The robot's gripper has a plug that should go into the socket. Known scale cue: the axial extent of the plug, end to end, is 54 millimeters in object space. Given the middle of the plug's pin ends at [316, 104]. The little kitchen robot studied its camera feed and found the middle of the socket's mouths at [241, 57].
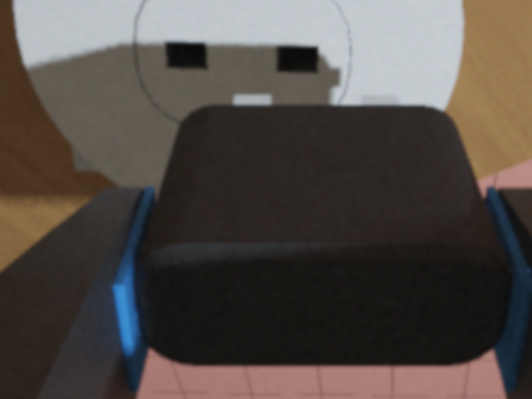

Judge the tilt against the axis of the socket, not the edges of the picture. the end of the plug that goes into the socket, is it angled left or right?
left
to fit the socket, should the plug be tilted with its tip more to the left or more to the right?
right
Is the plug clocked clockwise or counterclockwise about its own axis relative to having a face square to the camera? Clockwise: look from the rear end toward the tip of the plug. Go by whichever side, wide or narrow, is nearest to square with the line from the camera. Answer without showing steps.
Clockwise
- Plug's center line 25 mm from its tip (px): [318, 180]
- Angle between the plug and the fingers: 0°
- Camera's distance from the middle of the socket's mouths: 15.2 cm
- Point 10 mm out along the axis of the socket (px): [235, 78]
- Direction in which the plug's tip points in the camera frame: [0.00, -0.49, 0.87]
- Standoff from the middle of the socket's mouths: 18.1 mm
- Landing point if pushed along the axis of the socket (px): [319, 63]
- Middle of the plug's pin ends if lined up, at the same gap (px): [229, 97]
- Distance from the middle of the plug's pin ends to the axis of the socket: 15.3 mm
